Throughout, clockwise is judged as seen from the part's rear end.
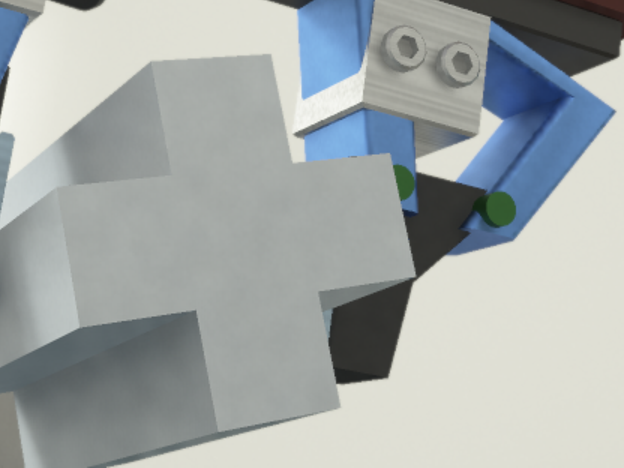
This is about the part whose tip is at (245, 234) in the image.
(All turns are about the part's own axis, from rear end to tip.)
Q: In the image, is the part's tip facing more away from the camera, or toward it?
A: Toward

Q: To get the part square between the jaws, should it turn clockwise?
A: No
